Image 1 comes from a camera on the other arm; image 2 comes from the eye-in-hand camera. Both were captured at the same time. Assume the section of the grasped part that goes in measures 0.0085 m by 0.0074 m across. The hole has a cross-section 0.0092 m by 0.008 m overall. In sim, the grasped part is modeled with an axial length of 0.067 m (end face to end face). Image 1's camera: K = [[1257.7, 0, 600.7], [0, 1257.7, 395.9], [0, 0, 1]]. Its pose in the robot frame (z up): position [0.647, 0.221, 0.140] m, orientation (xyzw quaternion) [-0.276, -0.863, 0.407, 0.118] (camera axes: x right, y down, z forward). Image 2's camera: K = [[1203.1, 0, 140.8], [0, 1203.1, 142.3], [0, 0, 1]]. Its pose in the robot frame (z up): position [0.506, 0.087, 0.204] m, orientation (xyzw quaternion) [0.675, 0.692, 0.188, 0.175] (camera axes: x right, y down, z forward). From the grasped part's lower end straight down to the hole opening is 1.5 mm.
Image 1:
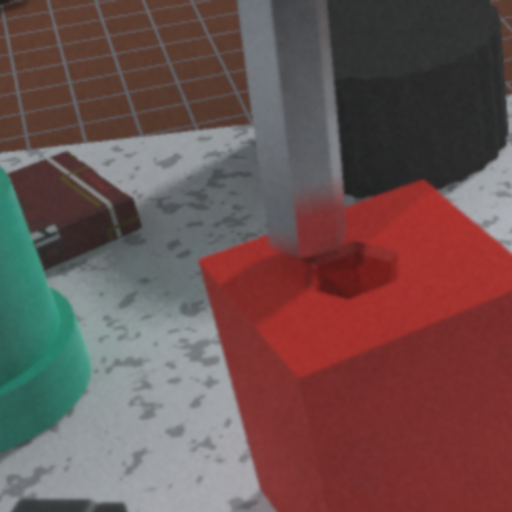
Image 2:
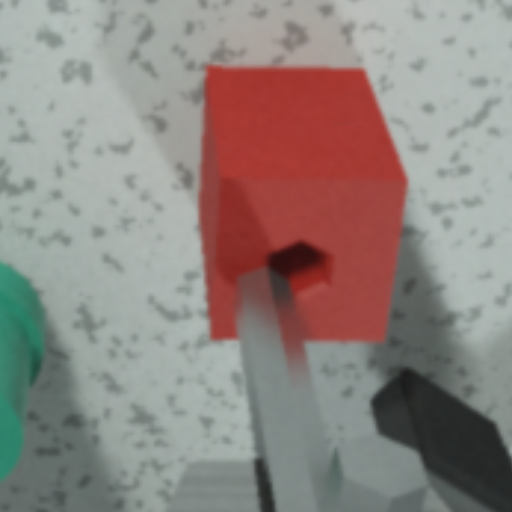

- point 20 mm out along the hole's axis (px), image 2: [317, 364]
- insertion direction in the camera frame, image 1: [0.02, 0.77, 0.64]
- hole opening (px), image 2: [298, 271]
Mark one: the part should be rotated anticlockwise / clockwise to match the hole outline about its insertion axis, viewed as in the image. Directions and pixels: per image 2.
anticlockwise
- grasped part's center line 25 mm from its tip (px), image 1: [284, 14]
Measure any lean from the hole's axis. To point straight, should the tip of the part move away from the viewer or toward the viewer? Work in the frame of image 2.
toward
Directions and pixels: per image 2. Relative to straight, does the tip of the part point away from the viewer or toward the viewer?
away
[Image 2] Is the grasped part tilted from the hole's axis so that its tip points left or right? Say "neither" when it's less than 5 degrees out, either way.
neither
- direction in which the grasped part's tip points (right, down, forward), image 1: [-0.05, 0.80, 0.60]
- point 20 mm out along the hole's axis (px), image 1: [320, 96]
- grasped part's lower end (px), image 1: [308, 242]
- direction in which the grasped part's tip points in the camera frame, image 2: [-0.01, -0.42, 0.91]
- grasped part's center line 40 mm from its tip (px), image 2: [297, 482]
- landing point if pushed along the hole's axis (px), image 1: [311, 254]
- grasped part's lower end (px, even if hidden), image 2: [260, 290]
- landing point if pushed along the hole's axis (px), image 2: [259, 283]
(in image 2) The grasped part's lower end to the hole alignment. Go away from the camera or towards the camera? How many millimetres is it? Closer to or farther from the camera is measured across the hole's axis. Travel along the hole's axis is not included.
towards, 0.9 mm
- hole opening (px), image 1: [351, 269]
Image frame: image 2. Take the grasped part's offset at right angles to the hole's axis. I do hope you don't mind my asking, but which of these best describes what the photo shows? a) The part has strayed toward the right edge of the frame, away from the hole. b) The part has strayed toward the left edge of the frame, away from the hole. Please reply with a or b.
b
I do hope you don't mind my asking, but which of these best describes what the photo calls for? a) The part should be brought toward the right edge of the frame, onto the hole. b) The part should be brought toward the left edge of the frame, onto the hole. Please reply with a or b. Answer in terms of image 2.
a
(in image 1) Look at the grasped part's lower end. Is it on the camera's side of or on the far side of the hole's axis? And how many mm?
far side, 4.2 mm
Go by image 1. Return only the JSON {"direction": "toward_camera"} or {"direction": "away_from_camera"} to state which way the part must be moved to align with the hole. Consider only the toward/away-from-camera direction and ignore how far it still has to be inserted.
{"direction": "toward_camera"}
